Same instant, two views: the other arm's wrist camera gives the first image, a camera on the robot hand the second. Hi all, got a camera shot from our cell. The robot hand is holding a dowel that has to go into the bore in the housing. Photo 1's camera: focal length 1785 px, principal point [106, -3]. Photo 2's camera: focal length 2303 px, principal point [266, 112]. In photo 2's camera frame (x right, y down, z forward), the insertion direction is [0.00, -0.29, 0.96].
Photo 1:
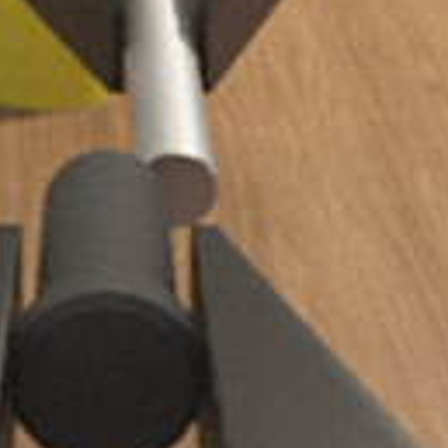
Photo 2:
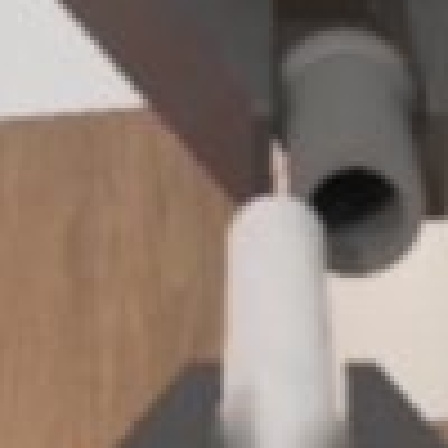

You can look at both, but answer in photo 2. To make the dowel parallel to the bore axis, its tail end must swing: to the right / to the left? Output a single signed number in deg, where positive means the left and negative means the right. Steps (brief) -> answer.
Leading end at [276, 240]
30 mm back along its center line: [279, 388]
If it were straight, that would be at [277, 388]
The difference has a component of 2.1 px to the right
At about 14.4 px/mm, that's 2.1 / 14.4 = 0.1 mm
Its tail end leans asin(0.1 / 30) = 0° that way
Answer: 0
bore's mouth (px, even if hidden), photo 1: [106, 208]
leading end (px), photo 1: [176, 190]
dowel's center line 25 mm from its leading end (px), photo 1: [166, 103]
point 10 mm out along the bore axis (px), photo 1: [106, 169]
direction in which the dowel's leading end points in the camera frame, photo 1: [0.00, 0.27, -0.96]
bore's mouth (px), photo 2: [355, 213]
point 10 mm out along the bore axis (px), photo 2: [359, 254]
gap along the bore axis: 5.6 mm
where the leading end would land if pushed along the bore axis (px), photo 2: [276, 218]
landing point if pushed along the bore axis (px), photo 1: [178, 213]
